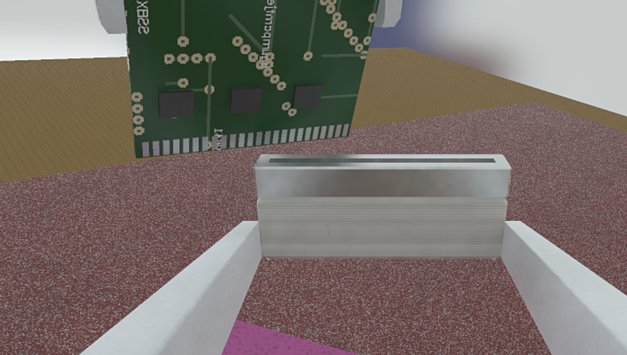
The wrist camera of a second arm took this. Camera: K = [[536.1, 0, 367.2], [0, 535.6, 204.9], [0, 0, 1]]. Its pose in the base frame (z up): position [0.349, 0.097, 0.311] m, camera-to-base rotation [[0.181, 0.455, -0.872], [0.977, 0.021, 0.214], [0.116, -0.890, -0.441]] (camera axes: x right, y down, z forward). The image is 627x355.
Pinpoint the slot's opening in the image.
(382, 160)
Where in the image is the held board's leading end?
(251, 145)
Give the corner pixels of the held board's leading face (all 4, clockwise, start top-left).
(137, 154), (343, 133), (346, 137), (138, 158)
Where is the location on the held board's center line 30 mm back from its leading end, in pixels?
(263, 17)
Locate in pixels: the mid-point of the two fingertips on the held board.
(262, 29)
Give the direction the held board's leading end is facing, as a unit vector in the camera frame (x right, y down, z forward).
[-0.21, 0.75, 0.62]
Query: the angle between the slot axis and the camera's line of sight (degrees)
69°
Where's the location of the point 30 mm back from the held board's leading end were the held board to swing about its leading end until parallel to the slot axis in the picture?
(237, 5)
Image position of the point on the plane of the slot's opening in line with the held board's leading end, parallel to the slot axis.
(252, 153)
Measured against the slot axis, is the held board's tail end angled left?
no
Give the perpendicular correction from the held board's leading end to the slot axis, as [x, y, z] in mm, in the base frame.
[9.5, 28.3, 3.5]
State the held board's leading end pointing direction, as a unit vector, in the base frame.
[-0.24, -0.06, -0.97]
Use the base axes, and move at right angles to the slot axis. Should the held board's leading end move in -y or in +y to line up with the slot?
+y
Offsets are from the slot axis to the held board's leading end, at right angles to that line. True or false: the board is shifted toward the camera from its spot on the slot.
False
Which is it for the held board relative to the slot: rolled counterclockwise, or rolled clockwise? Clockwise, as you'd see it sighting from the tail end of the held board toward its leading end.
counterclockwise
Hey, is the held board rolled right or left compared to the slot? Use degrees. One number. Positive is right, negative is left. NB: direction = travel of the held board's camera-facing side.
29
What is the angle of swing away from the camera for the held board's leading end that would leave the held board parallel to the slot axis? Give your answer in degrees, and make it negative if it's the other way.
-15
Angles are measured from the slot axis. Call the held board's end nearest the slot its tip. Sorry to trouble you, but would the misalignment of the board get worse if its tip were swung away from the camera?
Yes
